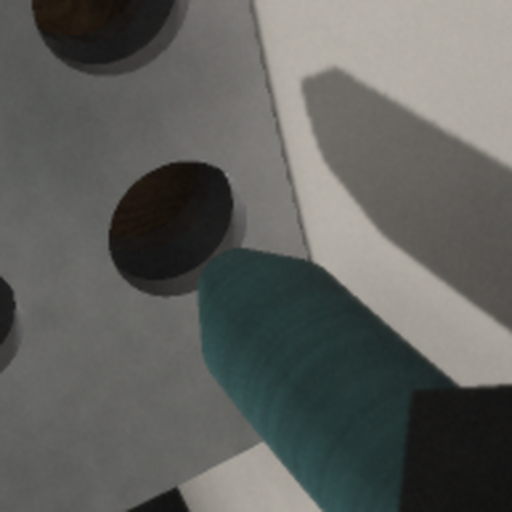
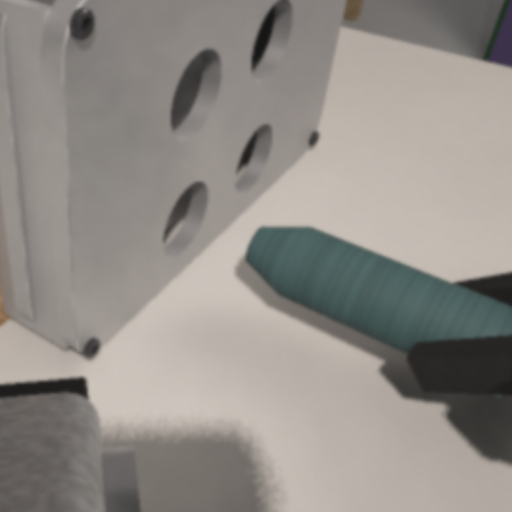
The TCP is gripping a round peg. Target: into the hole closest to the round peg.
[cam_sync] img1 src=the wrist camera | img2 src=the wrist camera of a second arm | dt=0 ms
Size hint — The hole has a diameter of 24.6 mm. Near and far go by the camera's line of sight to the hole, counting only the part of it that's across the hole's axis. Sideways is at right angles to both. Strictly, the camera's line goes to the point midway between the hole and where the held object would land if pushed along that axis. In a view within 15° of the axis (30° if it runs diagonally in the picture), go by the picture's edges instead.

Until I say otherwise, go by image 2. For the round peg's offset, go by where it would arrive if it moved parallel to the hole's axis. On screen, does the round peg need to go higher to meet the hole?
No
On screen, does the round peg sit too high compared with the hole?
Yes
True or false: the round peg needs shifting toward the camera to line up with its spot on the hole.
True
